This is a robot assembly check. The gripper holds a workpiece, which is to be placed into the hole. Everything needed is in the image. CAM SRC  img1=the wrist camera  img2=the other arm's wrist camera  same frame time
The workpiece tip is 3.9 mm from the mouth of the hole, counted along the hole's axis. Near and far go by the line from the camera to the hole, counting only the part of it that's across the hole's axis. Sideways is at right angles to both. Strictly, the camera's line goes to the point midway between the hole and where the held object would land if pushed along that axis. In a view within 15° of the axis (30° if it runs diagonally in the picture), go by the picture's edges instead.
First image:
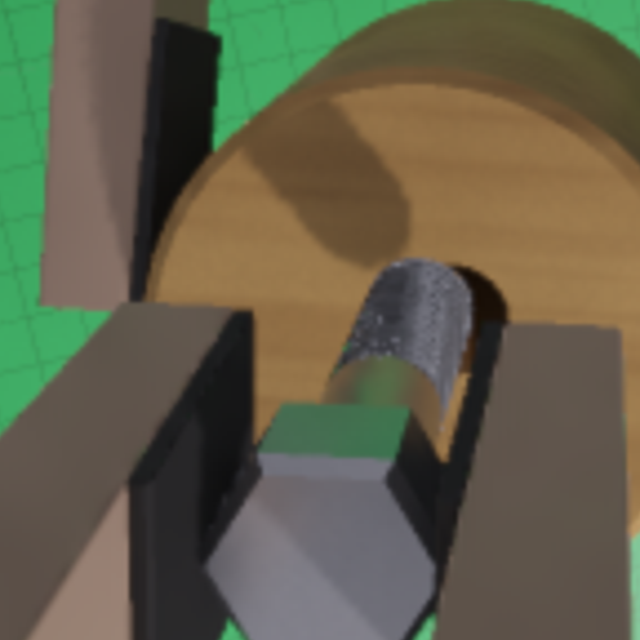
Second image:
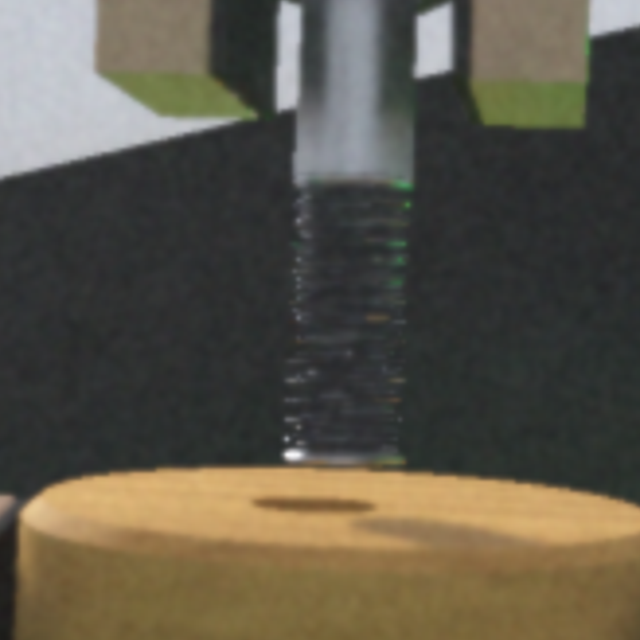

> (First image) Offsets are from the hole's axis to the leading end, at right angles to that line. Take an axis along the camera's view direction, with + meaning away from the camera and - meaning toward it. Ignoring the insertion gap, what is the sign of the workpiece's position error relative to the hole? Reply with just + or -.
-

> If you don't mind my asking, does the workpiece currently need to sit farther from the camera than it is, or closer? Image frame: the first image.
farther

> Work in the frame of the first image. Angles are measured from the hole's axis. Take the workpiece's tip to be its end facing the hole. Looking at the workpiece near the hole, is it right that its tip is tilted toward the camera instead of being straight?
Yes

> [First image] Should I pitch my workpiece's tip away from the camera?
Yes.

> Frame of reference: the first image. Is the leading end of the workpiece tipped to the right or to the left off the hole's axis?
left

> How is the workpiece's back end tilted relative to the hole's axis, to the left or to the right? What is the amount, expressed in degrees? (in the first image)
right, 3°

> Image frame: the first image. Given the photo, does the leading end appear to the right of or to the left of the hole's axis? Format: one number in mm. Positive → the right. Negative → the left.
-3.2

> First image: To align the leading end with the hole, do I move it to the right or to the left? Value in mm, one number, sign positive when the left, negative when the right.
-3.2
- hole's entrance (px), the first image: (453, 319)
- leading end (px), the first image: (420, 307)
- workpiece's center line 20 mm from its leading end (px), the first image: (387, 397)
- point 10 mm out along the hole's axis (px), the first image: (436, 356)
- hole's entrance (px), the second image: (315, 504)
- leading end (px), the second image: (344, 462)
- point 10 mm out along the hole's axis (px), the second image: (322, 384)
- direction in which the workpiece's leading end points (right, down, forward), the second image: [-0.03, 1.00, -0.07]
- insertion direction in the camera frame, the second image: [-0.05, 1.00, -0.01]
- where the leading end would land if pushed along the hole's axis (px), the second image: (341, 510)
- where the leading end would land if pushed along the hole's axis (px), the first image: (426, 294)
